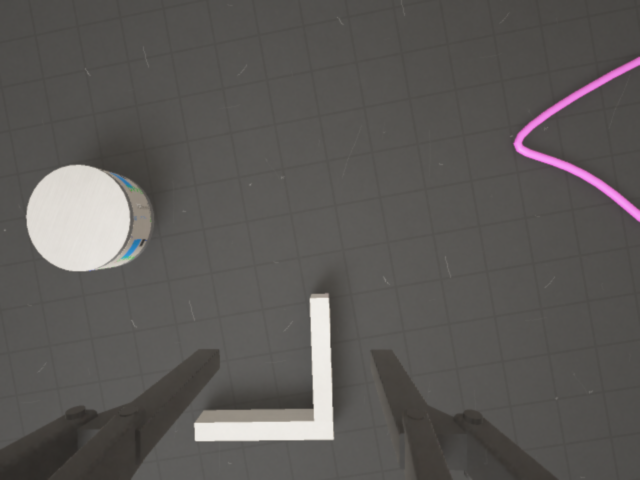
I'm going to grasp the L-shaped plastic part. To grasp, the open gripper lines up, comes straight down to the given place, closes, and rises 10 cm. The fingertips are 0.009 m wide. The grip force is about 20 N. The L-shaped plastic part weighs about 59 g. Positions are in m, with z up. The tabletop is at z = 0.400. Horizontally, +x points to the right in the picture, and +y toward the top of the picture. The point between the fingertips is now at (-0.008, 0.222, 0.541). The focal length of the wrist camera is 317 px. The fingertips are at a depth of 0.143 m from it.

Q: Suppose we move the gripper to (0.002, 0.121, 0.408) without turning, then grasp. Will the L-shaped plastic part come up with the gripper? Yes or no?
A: No

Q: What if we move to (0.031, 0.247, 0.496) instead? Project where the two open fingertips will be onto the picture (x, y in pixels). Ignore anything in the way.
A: (312, 288) and (429, 287)

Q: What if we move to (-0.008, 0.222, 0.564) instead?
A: (198, 383) and (378, 384)

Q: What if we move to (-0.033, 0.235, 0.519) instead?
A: (187, 317) and (316, 317)

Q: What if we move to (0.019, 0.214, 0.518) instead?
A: (287, 358) and (418, 358)

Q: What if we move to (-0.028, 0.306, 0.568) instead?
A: (140, 160) and (325, 157)

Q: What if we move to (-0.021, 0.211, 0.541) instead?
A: (192, 382) and (341, 383)

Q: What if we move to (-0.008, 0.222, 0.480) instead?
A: (252, 322) and (358, 322)

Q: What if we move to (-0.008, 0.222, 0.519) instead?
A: (234, 342) and (365, 343)
